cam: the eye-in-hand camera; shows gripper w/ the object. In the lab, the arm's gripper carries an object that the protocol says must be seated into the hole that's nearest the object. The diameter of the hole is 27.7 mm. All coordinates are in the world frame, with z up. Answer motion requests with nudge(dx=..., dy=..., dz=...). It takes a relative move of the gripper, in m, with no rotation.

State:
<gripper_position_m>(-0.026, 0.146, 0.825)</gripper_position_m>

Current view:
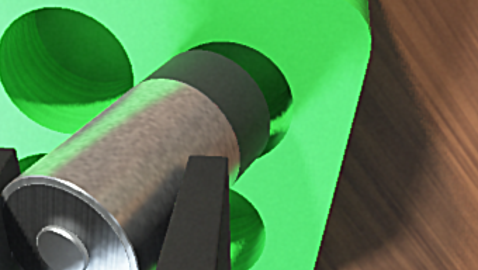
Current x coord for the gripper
-0.026
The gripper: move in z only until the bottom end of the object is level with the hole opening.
nudge(dx=0.000, dy=0.000, dz=-0.004)
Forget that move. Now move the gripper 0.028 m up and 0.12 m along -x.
nudge(dx=-0.120, dy=0.000, dz=0.028)
